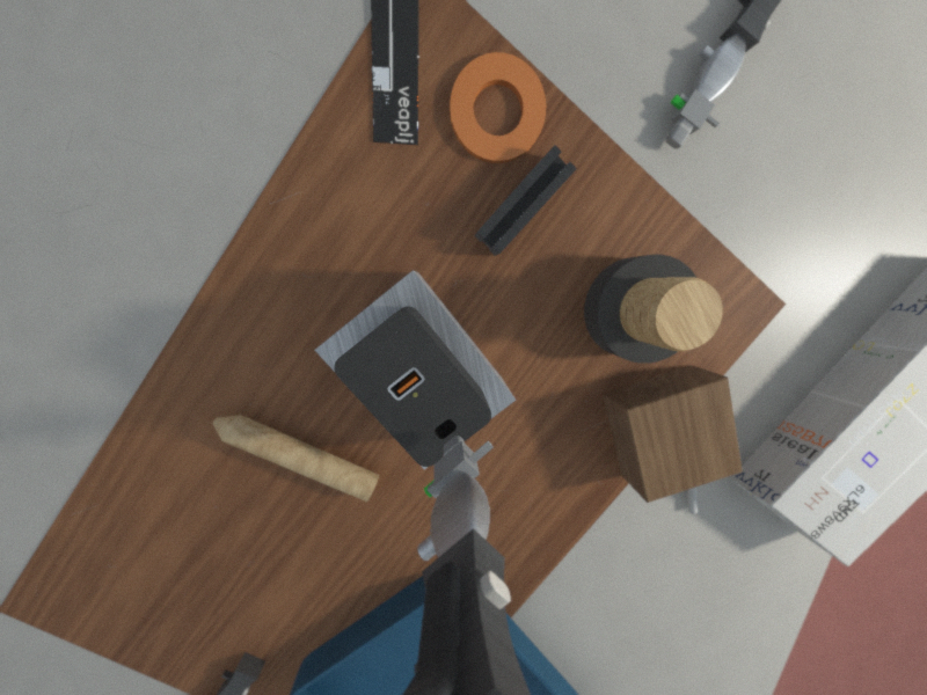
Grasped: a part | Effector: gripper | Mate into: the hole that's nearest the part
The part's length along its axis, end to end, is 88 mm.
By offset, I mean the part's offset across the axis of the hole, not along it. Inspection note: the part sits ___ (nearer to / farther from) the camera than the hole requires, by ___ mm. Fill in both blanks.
Farther from, 3.5 mm
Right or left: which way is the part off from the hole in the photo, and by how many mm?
Right, 2.8 mm
